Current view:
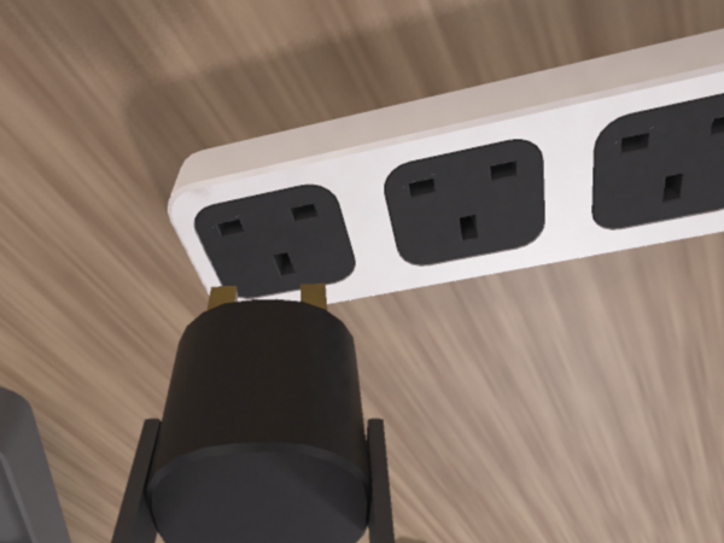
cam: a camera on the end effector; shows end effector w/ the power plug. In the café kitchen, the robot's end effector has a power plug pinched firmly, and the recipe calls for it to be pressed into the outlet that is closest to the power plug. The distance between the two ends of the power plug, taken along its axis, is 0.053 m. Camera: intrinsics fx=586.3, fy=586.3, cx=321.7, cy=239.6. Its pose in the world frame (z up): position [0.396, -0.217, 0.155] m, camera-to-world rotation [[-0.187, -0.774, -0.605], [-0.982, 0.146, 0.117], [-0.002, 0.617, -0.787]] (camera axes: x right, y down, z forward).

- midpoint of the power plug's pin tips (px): (271, 317)
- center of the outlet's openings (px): (276, 246)
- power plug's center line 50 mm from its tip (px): (262, 500)
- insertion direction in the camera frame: [0.00, -0.62, 0.79]
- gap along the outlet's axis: 0.0279 m
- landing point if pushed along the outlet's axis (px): (277, 249)

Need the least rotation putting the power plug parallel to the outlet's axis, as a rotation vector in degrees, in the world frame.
[-3, -1, 0]

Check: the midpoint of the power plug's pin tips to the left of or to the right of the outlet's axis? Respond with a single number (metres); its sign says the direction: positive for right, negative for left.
0.0004

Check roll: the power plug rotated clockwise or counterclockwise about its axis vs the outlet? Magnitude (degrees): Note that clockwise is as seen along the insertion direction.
clockwise, 14°

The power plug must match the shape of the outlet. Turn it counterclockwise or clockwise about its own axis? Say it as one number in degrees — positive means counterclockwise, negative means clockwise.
14

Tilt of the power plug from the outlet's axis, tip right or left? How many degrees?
left, 2°

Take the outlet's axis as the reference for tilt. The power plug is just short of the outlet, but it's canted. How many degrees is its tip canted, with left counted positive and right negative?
+2°

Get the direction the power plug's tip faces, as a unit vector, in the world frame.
[-0.02, 0.04, -1.00]

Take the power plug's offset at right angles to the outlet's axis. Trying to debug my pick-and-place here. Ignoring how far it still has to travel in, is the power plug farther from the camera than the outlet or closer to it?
Farther

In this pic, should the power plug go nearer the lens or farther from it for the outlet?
Nearer

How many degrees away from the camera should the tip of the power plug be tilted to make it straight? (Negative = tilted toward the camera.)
-2°
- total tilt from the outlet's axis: 3°
